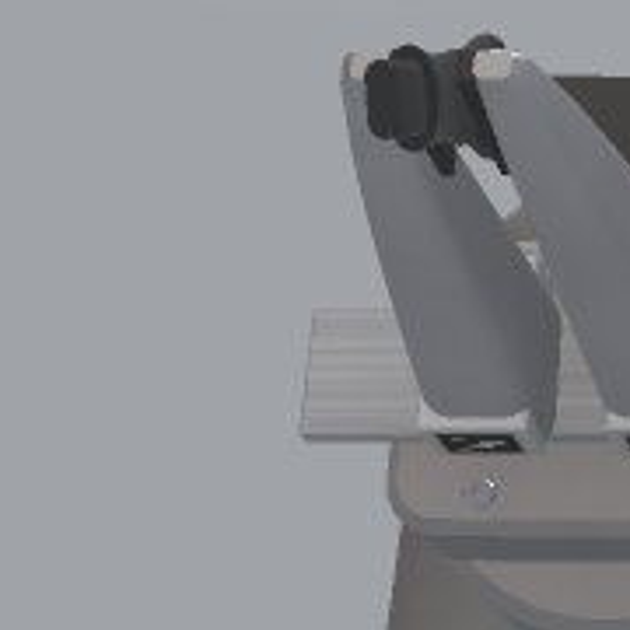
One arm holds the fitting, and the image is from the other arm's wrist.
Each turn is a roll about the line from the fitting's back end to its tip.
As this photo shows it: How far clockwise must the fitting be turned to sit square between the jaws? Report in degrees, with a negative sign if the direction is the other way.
+4
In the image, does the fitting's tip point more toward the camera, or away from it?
Toward
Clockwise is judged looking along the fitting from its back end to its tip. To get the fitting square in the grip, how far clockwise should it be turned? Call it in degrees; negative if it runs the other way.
-4
